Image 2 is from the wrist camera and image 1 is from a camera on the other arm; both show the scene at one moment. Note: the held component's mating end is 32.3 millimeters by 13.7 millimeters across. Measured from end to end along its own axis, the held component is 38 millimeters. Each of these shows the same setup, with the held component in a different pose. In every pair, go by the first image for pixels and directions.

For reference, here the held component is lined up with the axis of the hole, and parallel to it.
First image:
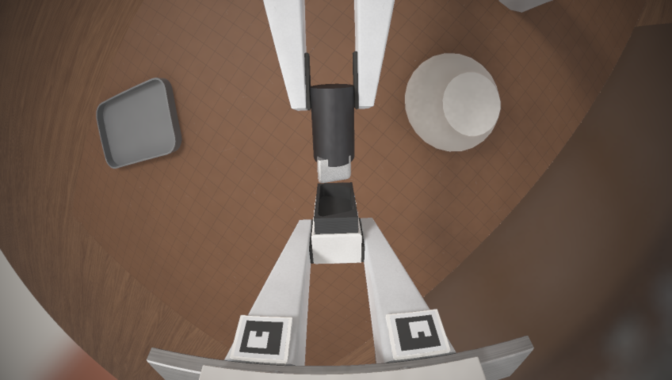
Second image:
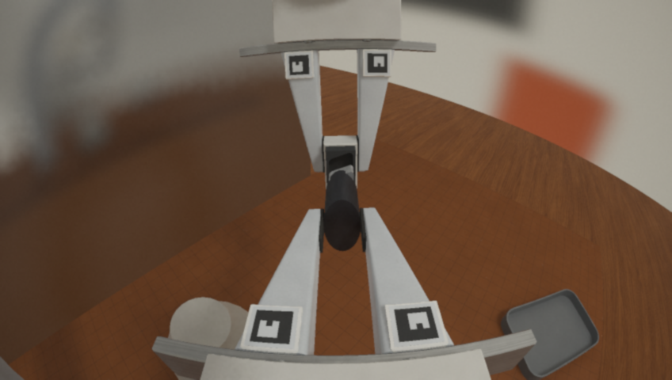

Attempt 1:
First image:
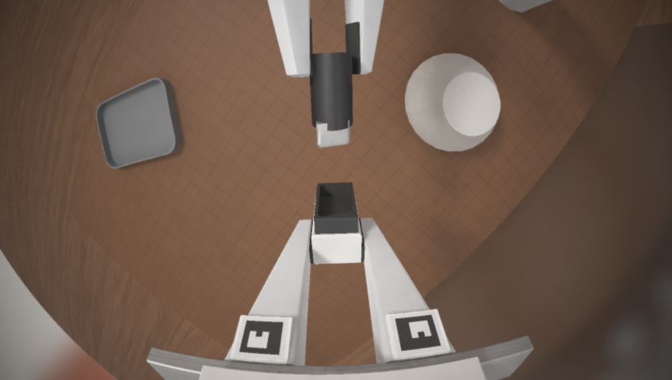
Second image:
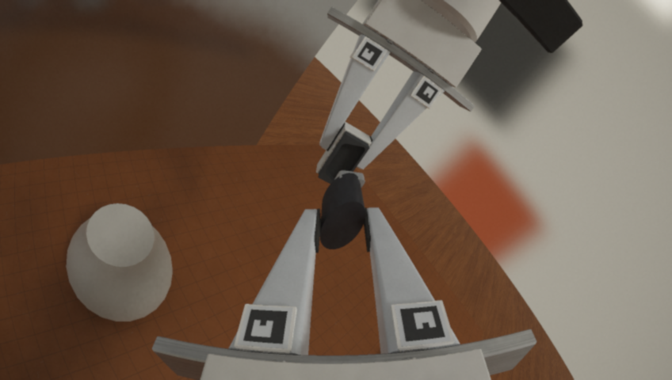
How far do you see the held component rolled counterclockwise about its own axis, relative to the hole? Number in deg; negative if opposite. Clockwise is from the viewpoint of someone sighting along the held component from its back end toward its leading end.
+2
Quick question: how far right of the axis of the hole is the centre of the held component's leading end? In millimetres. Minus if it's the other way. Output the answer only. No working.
-0.4
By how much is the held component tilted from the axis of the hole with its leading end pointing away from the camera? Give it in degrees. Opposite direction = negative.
+2
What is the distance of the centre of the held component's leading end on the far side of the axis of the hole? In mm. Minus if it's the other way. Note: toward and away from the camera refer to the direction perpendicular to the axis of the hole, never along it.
+4.8
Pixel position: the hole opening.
x=335, y=198

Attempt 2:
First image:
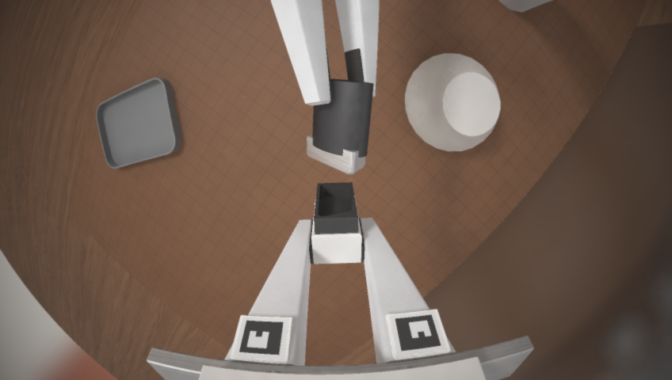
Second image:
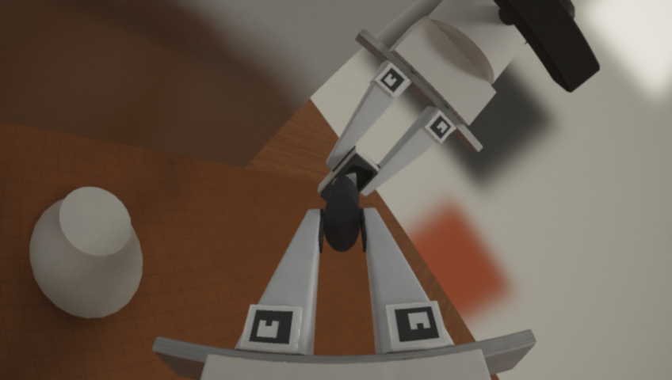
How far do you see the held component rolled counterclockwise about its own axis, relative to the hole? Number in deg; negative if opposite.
+40
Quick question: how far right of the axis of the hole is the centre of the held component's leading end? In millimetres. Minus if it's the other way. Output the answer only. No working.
+1.4
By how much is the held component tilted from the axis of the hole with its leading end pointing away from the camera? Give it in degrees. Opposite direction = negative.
0
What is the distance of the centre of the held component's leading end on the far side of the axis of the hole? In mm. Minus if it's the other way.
+3.8
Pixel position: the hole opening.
x=335, y=198
